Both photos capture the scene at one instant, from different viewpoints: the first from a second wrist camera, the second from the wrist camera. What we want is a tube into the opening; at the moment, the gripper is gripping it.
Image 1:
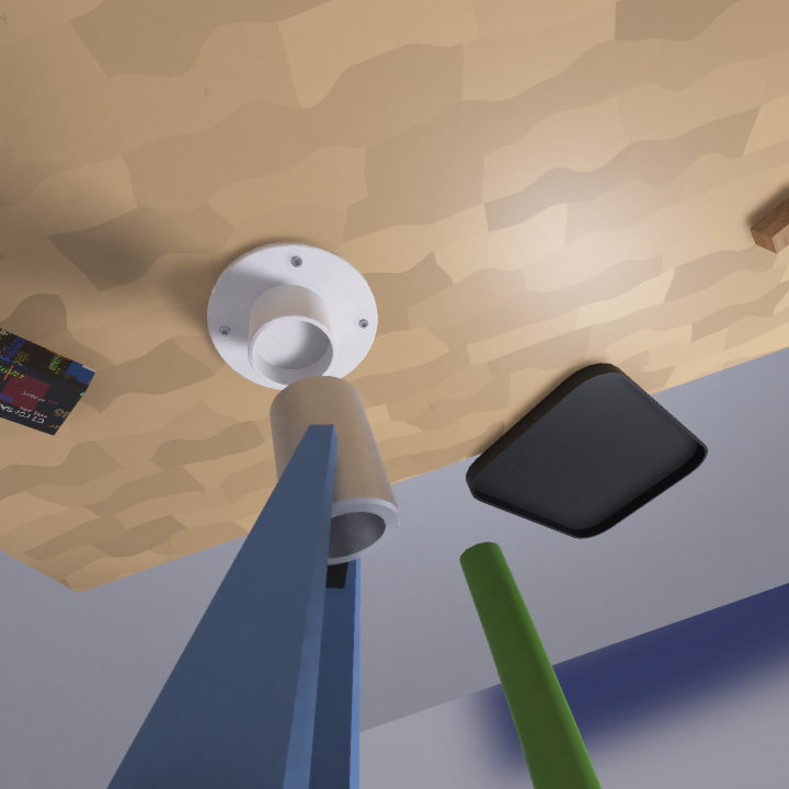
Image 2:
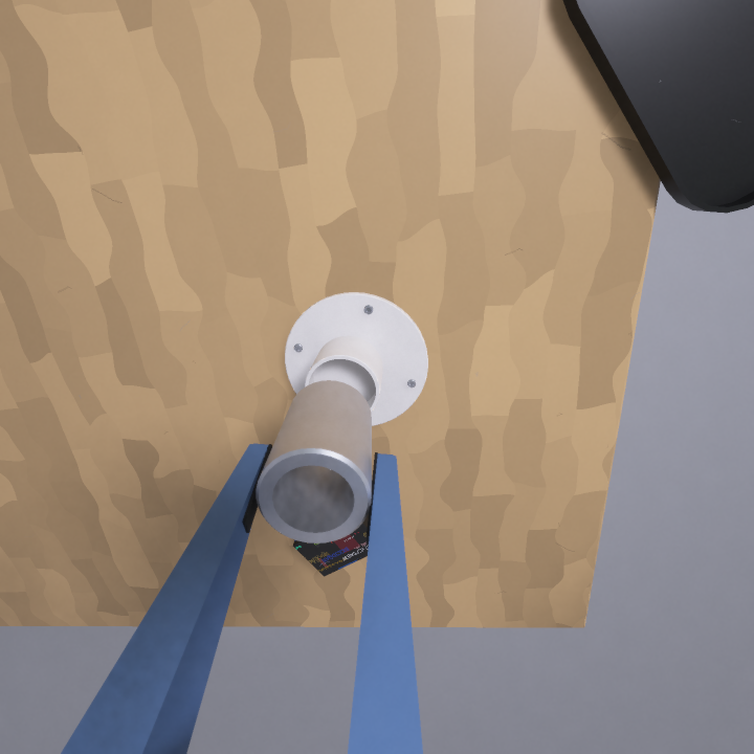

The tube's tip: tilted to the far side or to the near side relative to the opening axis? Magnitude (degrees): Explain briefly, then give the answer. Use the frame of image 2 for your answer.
Tip at x=330, y=418
50 mm back along its center line: x=315, y=489
If it were straight, that would be at x=304, y=495
The difference has a component of 9.1 px to the near side
At about 2.4 px/mm, that's 9.1 / 2.4 = 3.8 mm
Its back end leans asin(3.8 / 50) = 4° that way, so its tip points to the far side
Final answer: Far side, 4°

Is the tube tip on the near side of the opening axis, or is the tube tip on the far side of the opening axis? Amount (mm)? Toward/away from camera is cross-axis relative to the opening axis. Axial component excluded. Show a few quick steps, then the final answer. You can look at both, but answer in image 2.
Image 2: tip at x=330, y=418, opening at x=342, y=390
Image 1: tip at x=316, y=410, opening at x=293, y=354
Let g be the gap along the axis, d the offset away from image 2's camera, and s the offset to the right in image 2
s ≈ -1.2 mm
In image 2 it looks 13.2 mm out along the axis: 0.47 g + 0.89 d + 0.01 s = 13.2
In image 1 it looks 22.7 mm out along the axis: 0.56 g - 0.07 d + 0.83 s = 22.7
Solving: g = 41.4 mm, d = -7.0 mm
Final answer: Near side, 7.0 mm

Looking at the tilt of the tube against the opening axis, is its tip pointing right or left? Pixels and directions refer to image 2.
Left
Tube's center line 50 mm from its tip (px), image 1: x=342, y=520
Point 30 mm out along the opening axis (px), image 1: x=297, y=394
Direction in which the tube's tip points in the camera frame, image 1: [-0.28, -0.67, 0.69]
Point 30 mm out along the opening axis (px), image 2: x=332, y=418
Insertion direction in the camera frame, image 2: [0.07, -0.41, 0.91]
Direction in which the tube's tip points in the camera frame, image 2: [-0.01, -0.36, 0.93]
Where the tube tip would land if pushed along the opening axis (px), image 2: x=343, y=378
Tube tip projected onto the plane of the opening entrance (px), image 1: x=309, y=352
